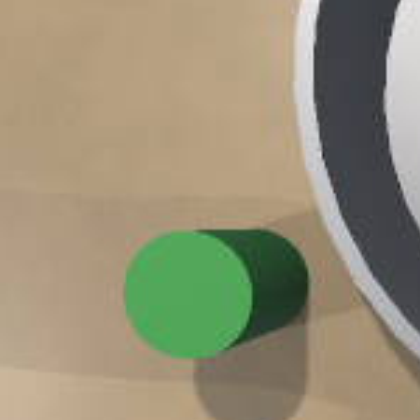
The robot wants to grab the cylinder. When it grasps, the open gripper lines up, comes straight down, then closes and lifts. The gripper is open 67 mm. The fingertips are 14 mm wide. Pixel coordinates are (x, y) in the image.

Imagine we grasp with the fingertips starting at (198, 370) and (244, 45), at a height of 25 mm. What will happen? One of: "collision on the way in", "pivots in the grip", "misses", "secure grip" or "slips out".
secure grip
